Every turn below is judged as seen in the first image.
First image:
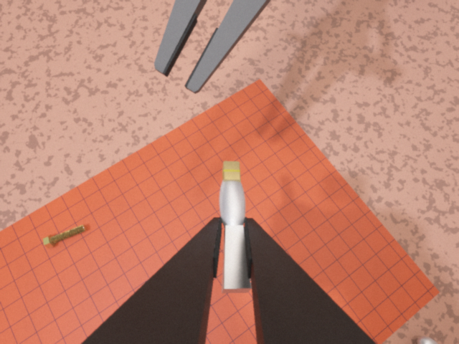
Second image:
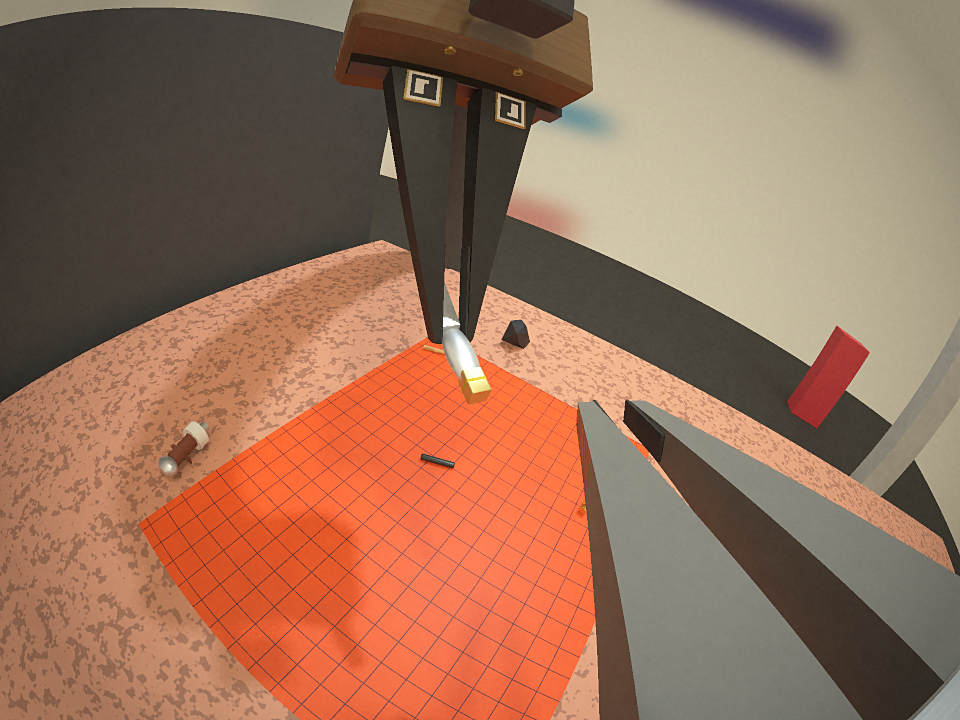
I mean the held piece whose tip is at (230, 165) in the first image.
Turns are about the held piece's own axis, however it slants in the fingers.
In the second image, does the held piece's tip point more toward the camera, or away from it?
Toward

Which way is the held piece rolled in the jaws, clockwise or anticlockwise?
Clockwise

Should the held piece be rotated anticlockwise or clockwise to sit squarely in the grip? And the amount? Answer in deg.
Anticlockwise, 6 deg

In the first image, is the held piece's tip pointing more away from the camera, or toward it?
Away
